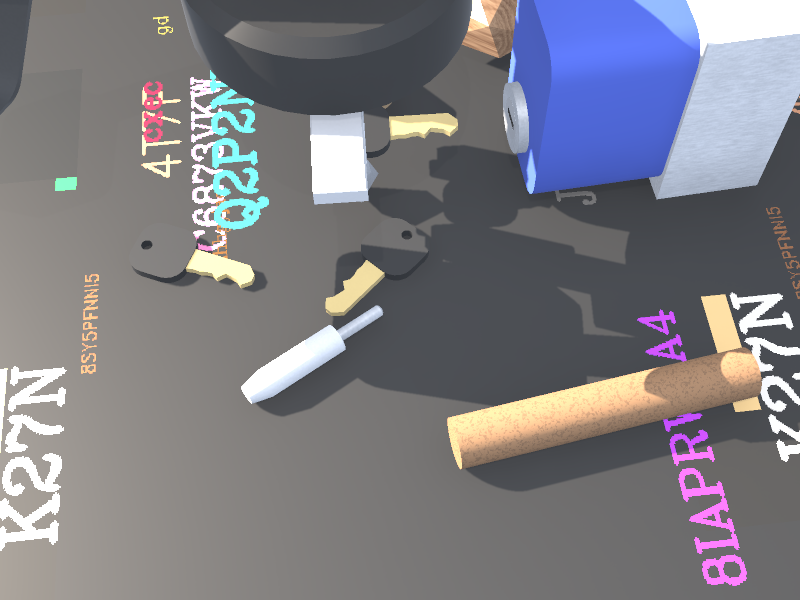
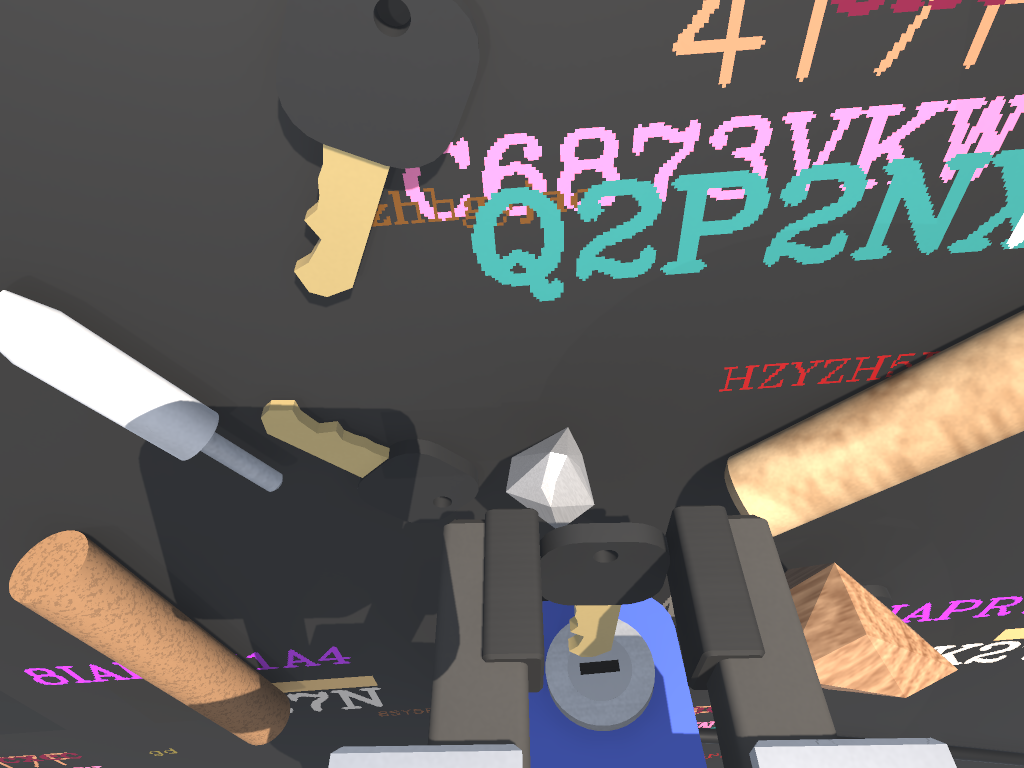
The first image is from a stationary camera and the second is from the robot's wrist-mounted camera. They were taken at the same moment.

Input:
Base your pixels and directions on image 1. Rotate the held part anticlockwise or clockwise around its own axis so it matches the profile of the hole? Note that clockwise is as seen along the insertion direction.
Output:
anticlockwise
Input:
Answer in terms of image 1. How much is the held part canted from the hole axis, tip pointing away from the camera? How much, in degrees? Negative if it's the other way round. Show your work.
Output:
If it were straight, the held part would be seen about 81° from end-on
It's seen about 85° from end-on
Its back end leans 85 - 81 = 4° further from the camera, so its tip points nearer to the camera
Answer: -4
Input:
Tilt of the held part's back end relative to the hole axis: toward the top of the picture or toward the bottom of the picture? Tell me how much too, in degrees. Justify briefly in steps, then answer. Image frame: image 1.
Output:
Tip at (457, 124)
30 mm back along its center line: (371, 130)
If it were straight, that would be at (372, 136)
The difference has a component of 6.0 px toward the top of the picture
At about 2.92 px/mm, that's 6.0 / 2.92 = 2.1 mm
Its back end leans asin(2.1 / 30) = 4° that way, so its tip points toward the bottom of the picture
Answer: 4 degrees up
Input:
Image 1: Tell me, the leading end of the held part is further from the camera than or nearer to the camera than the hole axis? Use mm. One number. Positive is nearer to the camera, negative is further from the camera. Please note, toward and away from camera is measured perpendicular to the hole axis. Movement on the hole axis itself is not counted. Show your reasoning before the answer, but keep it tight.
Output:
Image 1: tip at (457, 124), hole at (510, 118)
Image 2: tip at (587, 650), hole at (599, 667)
Let g be the gap along the axis, d the offset away from image 1's camera, and s the offset downward in image 1
s ≈ -0.3 mm
In image 1 it looks 18.5 mm out along the axis: 0.98 g + 0.2 d = 18.5
In image 2 it looks 3.1 mm out along the axis: 0.35 g + 0.78 d + 0.51 s = 3.1
Solving: g = 19.8 mm, d = -4.7 mm
Answer: 4.7
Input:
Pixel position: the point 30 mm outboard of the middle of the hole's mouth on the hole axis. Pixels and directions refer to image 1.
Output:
(427, 129)
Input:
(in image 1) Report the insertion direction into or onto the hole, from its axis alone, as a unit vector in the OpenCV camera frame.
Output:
[0.99, -0.15, 0.08]
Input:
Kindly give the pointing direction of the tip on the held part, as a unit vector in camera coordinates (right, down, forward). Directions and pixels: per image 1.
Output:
[1.00, -0.07, 0.03]
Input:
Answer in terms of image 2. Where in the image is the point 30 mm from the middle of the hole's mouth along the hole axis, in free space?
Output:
(597, 609)
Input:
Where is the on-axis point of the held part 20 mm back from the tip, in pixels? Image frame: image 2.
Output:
(594, 605)
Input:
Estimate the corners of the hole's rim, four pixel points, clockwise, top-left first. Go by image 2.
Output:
(579, 663), (618, 659), (620, 671), (580, 675)
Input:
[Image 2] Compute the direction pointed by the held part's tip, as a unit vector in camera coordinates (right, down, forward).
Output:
[0.01, 0.70, 0.72]
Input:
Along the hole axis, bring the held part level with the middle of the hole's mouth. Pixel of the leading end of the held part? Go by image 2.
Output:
(589, 686)
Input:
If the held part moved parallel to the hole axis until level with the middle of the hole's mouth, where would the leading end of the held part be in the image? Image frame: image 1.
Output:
(513, 117)
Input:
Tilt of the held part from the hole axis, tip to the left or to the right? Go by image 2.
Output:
left
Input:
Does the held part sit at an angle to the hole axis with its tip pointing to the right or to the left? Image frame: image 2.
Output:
left
